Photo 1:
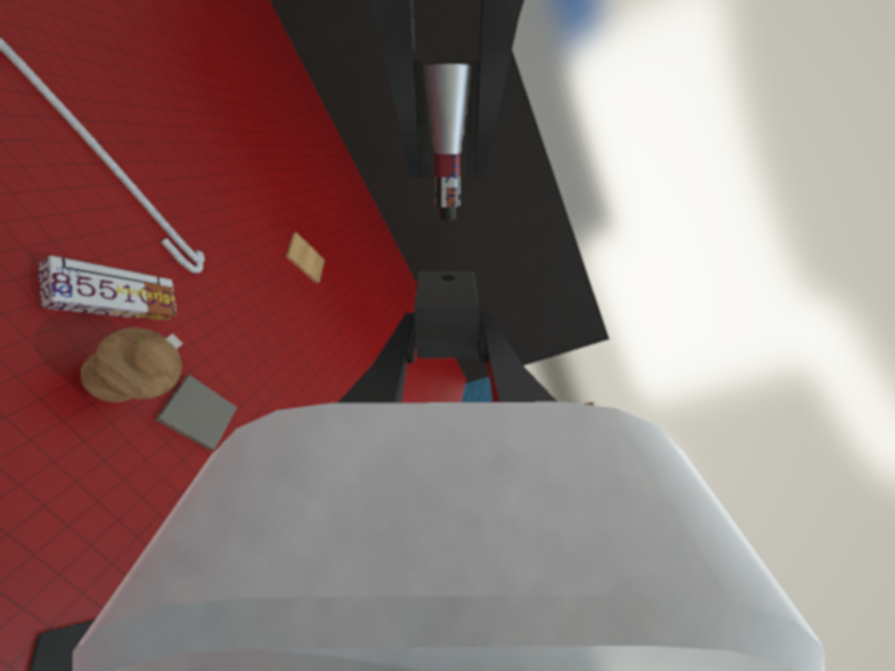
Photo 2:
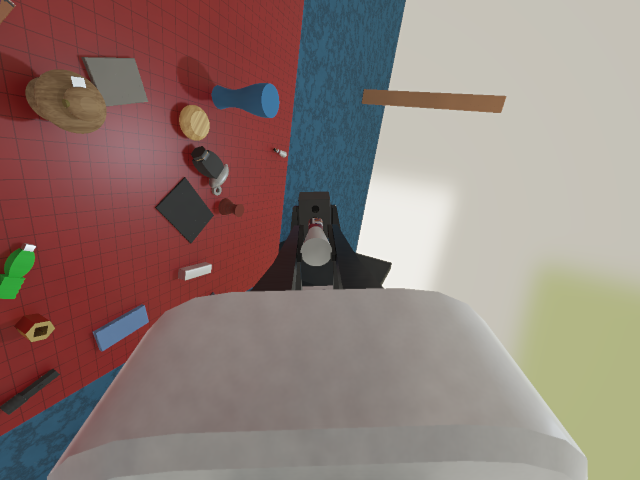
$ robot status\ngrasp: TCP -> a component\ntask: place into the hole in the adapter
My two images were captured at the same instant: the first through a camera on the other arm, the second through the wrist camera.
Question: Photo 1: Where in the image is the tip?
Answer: (447, 218)
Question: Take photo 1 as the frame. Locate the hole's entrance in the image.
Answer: (448, 277)
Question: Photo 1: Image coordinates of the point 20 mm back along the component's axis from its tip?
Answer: (447, 153)
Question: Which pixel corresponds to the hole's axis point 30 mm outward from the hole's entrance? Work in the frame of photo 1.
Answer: (447, 193)
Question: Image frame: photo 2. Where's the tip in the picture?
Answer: (315, 220)
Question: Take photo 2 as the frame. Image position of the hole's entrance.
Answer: (315, 209)
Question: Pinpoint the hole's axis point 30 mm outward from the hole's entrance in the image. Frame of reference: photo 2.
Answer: (315, 225)
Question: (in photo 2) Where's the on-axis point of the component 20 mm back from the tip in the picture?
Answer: (315, 233)
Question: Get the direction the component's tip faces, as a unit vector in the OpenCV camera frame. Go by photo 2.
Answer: [-0.03, -0.41, 0.91]
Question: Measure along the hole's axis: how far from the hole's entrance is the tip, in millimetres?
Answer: 21.8 mm
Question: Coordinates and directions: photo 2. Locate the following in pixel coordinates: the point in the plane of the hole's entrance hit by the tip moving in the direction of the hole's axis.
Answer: (315, 209)
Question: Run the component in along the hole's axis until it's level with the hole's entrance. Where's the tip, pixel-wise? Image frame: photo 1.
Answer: (447, 277)
